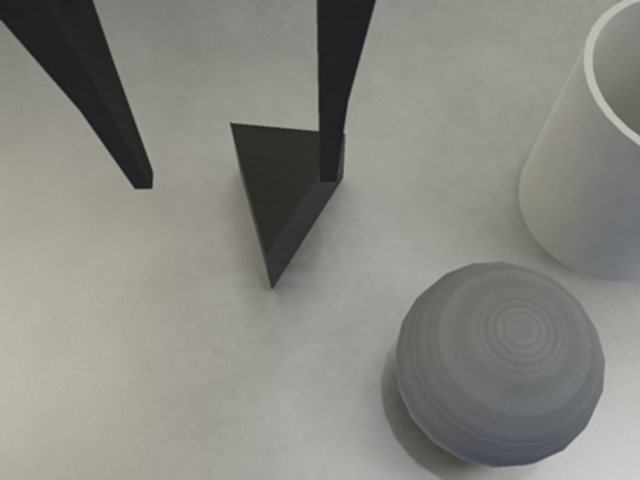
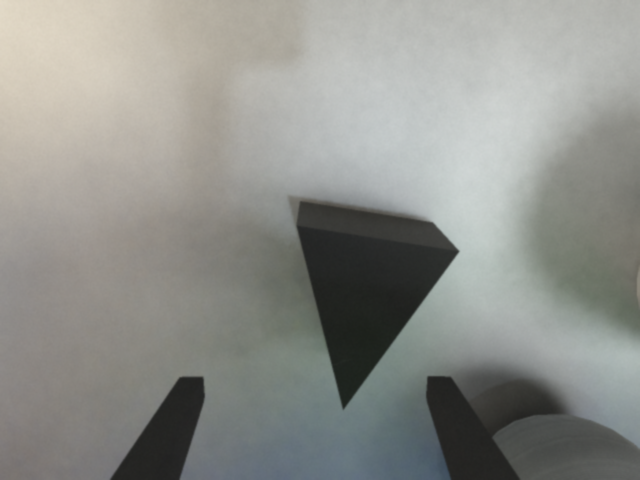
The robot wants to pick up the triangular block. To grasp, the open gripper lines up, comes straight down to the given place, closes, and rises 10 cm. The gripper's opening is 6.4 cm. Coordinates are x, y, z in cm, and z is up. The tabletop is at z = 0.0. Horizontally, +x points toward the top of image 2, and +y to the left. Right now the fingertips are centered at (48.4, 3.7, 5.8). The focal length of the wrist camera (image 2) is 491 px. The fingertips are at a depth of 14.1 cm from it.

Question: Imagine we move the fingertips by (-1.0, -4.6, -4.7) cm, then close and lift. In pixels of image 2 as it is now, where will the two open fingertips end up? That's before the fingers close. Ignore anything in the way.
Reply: (351, 339) and (516, 339)

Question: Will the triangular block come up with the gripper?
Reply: No

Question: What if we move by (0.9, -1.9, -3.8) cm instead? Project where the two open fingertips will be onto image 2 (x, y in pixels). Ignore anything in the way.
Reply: (279, 303) and (458, 303)

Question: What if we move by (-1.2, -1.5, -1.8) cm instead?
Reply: (264, 386) and (457, 385)

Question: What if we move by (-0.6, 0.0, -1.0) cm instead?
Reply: (212, 383) and (418, 383)
